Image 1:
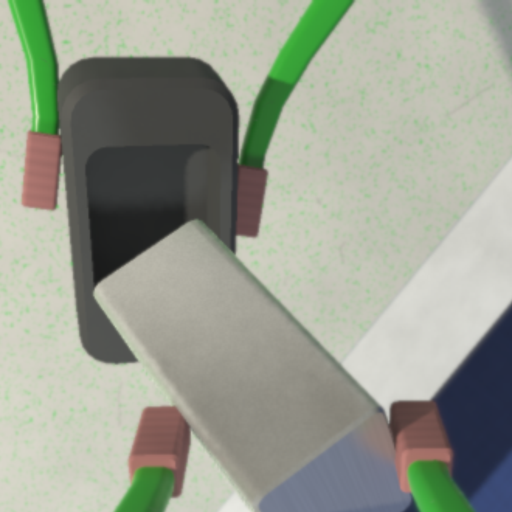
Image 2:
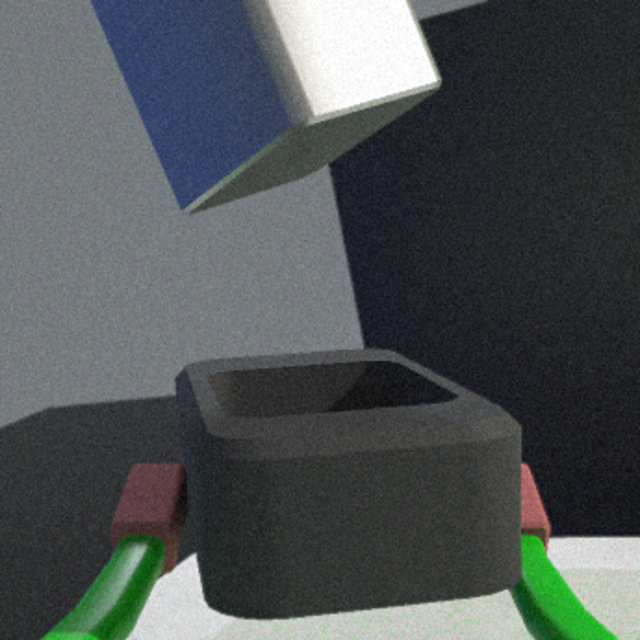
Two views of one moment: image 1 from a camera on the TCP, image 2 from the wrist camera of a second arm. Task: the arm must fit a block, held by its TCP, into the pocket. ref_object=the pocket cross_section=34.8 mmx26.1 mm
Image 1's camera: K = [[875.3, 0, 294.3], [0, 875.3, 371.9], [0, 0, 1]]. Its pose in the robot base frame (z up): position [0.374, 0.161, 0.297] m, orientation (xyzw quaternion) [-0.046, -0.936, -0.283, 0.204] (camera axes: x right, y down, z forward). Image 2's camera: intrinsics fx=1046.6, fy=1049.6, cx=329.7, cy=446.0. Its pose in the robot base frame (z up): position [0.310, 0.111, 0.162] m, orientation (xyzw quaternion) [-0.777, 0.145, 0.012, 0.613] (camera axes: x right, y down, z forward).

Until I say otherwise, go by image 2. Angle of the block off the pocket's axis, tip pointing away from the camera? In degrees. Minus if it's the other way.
-6
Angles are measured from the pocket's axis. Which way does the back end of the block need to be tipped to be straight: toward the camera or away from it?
The back end needs to be tipped toward the camera.
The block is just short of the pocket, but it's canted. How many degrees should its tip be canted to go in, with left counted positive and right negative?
+20°
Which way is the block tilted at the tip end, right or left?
Right
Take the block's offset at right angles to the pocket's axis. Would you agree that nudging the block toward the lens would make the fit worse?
No
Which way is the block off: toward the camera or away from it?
Away from the camera, 2.8 mm.
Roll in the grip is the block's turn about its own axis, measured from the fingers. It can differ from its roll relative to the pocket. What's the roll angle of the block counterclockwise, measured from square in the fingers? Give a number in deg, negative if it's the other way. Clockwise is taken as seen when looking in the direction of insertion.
16
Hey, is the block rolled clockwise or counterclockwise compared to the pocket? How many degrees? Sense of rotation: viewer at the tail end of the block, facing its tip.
Counterclockwise, 26 degrees
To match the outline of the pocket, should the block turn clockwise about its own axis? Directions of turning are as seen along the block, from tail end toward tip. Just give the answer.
Yes
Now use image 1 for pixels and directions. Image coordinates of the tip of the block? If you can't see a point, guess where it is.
(176, 306)
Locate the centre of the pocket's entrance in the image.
(156, 230)
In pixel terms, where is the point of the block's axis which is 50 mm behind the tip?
(338, 499)
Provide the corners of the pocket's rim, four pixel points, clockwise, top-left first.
(83, 147), (221, 143), (219, 301), (95, 310)
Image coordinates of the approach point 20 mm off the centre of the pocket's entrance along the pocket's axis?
(170, 274)
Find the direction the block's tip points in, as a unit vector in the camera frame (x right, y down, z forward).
[-0.55, -0.60, 0.58]
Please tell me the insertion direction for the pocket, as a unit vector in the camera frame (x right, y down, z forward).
[-0.26, -0.54, 0.80]
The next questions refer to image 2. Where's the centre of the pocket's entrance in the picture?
(321, 385)
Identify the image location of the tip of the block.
(306, 154)
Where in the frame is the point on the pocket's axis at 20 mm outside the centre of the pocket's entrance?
(313, 216)
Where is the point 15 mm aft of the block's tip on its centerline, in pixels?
(256, 33)
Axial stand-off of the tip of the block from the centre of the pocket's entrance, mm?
27.1 mm
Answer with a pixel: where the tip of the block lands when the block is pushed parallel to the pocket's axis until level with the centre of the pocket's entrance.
(318, 381)
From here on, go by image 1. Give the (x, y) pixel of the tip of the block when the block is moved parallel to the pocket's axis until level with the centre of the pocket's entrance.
(156, 243)
